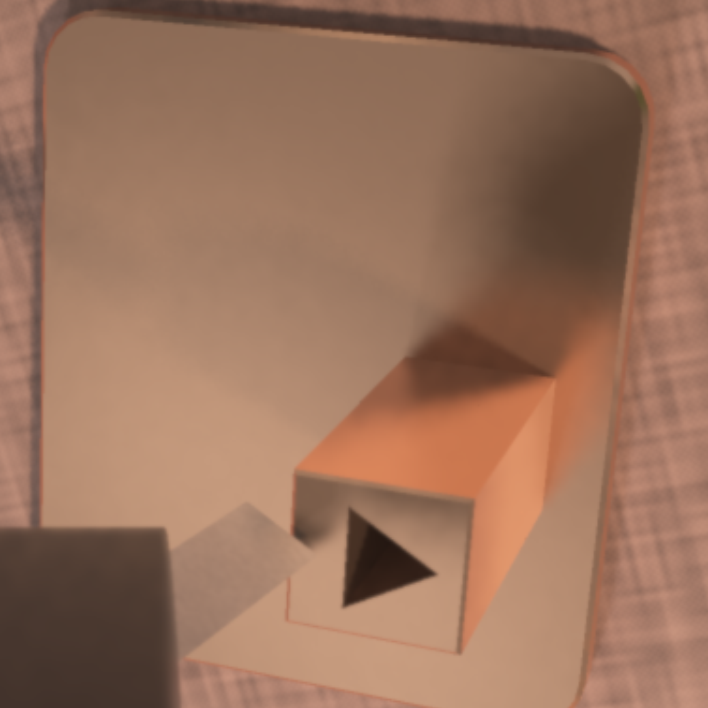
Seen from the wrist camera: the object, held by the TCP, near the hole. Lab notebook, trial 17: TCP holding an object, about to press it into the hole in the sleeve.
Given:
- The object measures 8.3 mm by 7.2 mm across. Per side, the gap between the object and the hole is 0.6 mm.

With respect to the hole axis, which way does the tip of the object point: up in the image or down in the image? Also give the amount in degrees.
Down, 2°
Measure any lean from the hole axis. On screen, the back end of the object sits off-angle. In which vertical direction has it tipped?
Up
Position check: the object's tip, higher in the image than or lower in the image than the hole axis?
Higher
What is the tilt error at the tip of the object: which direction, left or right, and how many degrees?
Right, 7°
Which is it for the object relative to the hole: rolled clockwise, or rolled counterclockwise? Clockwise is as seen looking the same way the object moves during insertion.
Counterclockwise
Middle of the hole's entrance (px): (376, 563)
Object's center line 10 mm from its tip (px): (219, 583)
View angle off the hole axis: 27°
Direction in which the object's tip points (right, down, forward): [0.43, -0.24, 0.87]
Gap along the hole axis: 1.8 mm
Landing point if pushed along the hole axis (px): (276, 540)
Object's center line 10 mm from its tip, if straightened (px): (232, 588)
